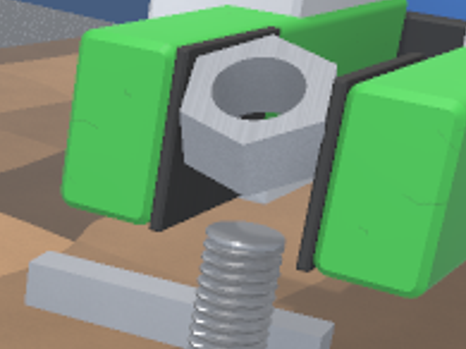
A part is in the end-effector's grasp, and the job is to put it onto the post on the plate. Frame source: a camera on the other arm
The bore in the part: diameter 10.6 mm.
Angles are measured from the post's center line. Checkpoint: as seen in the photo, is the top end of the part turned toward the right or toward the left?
left

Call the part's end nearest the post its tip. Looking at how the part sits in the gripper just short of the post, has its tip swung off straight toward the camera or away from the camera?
Its tip has swung 31° away from the camera.

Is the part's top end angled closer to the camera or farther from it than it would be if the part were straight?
It's angled closer to the camera.
